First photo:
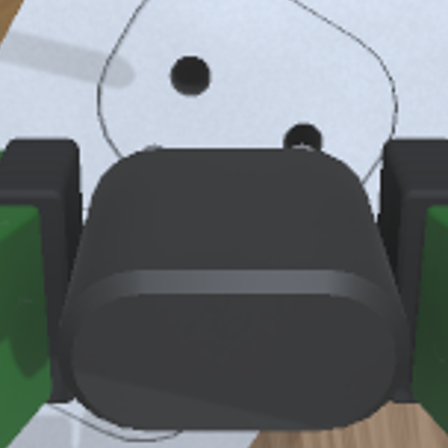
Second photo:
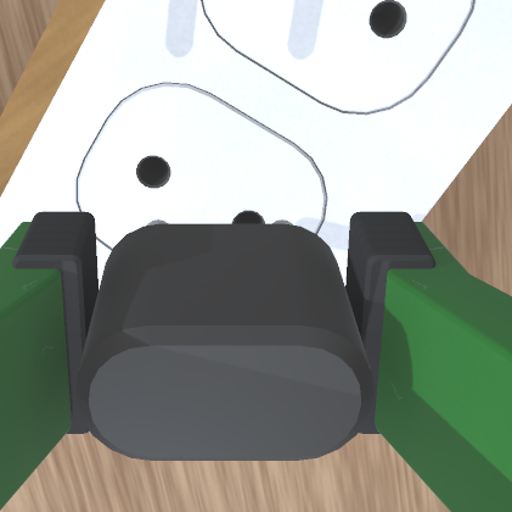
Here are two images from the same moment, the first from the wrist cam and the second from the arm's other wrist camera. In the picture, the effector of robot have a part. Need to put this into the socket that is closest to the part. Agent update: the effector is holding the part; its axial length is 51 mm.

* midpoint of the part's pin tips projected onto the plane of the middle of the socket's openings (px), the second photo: (220, 190)
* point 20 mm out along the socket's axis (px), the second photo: (199, 247)

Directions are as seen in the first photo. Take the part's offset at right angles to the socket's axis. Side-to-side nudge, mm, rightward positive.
3.3 mm

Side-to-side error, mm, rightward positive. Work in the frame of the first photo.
-3.3 mm
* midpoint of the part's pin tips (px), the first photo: (228, 159)

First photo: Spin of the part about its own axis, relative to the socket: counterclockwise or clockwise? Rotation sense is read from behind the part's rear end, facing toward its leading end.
counterclockwise
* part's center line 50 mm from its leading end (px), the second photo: (224, 399)

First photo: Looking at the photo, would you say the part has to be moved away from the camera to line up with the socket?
No
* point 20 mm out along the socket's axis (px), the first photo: (253, 153)
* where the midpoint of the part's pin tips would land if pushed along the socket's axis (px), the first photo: (225, 120)

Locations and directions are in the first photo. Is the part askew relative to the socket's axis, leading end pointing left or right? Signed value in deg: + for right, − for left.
1
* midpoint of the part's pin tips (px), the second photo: (220, 231)
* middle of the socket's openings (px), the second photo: (201, 199)
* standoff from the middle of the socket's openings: 17.5 mm

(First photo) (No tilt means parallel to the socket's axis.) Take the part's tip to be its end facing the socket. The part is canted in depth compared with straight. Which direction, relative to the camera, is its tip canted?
Toward the camera

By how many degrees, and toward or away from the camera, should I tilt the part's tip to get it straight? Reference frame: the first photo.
2 degrees, away from the camera.
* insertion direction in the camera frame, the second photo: [0.01, -0.47, 0.88]
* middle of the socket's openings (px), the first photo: (247, 109)
